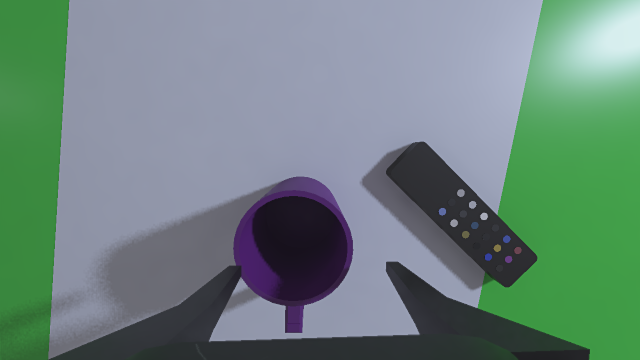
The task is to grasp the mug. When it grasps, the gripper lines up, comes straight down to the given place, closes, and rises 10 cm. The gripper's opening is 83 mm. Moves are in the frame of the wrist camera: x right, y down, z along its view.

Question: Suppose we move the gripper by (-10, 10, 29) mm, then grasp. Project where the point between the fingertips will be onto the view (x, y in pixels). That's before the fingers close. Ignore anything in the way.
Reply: (300, 269)

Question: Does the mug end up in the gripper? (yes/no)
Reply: yes

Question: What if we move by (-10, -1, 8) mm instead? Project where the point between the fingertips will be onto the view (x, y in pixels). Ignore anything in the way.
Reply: (298, 261)
